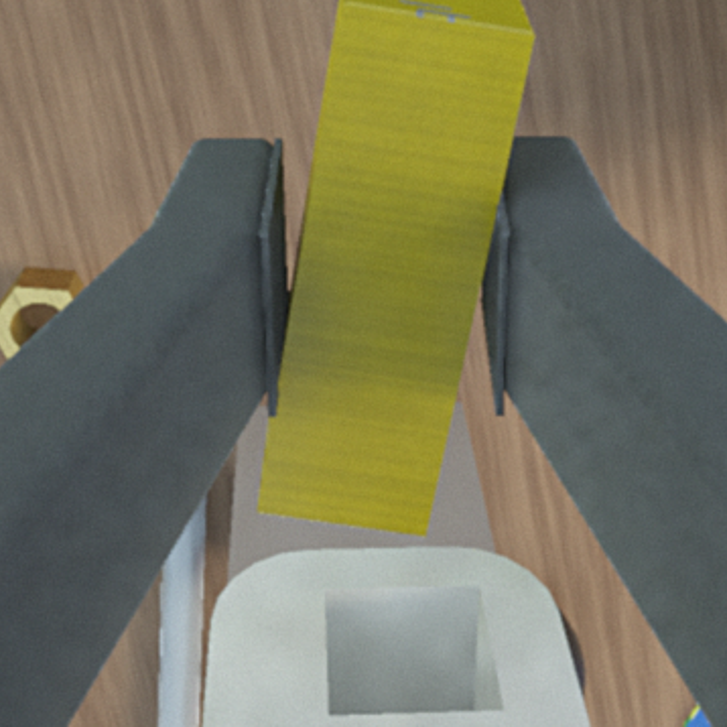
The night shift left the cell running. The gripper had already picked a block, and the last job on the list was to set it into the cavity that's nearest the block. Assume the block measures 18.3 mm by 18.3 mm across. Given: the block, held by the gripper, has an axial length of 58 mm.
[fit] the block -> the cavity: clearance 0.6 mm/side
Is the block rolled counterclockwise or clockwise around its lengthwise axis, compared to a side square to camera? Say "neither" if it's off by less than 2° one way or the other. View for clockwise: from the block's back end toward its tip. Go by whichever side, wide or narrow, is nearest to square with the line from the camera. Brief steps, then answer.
Across its tip, its midline runs from (262, 459) to (422, 483)
Square to the camera, that would run from (264, 454) to (422, 488)
So it's rolled about 6° counterclockwise
Answer: counterclockwise
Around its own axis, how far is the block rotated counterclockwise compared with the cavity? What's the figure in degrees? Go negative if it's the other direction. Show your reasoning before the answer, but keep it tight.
Across its tip, its midline runs from (262, 459) to (422, 483)
Matched to the cavity, that would run from (262, 462) to (421, 480)
So it's rolled about 3° clockwise
Answer: -3
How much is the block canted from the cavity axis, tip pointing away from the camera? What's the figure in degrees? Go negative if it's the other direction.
1
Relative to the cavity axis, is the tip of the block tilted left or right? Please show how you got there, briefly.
Tip at (342, 471)
50 mm back along its center line: (421, 60)
If it were straight, that would be at (347, 50)
The difference has a component of 74.4 px right
At about 9.75 px/mm, that's 74.4 / 9.75 = 7.6 mm
Its back end leans asin(7.6 / 50) = 9° that way, so its tip points left
Answer: left
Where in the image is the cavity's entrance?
(409, 646)
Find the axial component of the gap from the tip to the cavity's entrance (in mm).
23.3
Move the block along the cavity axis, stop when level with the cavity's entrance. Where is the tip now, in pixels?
(340, 643)
